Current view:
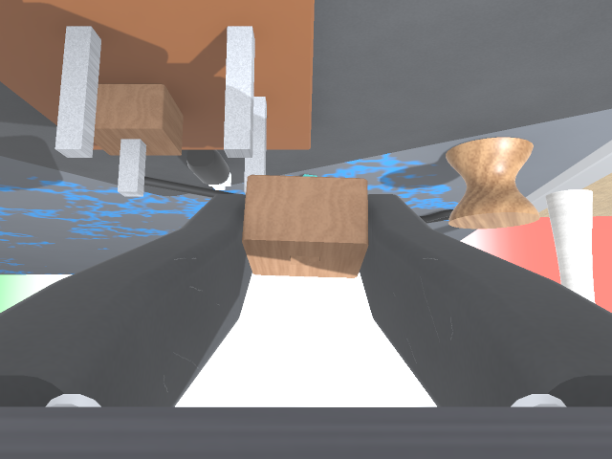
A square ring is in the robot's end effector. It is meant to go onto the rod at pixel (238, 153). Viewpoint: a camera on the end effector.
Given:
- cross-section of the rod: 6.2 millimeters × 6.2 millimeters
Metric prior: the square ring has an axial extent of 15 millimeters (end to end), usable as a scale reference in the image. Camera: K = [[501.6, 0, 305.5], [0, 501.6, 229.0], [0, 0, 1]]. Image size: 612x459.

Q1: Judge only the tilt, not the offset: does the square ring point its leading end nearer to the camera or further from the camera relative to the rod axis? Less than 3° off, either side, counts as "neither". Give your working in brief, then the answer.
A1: If it were straight, the square ring would be seen about 77° from end-on
It's seen about 66° from end-on
Its rear end leans 77 - 66 = 11° nearer to the camera, so its leading end points further from the camera
Answer: further
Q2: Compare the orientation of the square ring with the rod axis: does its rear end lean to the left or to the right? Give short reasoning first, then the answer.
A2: Leading end at [307, 200]
10 mm back along its center line: [305, 241]
If it were straight, that would be at [307, 243]
The difference has a component of 2.1 px to the left
At about 4.4 px/mm, that's 2.1 / 4.4 = 0.5 mm
Its rear end leans asin(0.5 / 10) = 3° that way, so its leading end points to the right
Answer: left
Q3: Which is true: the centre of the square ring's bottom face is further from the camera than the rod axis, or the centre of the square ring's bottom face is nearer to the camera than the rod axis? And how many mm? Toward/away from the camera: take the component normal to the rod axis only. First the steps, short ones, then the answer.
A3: Leading end at [307, 200], rod at [238, 153]
Gap along the axis ≈ 12.5 mm
Pushed straight on, it lands at [307, 149]
Its miss has a component of 5.4 px nearer to the camera
Scale that way ≈ 1.38 px/mm
Offset = 5.4 / 1.38 = 3.9 mm
Answer: nearer, 3.9 mm
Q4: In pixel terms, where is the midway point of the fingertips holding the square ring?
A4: [305, 234]
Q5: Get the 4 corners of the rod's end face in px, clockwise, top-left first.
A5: [223, 149], [249, 149], [252, 157], [227, 157]
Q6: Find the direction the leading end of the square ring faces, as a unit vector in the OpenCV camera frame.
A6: [0.03, -0.93, 0.36]
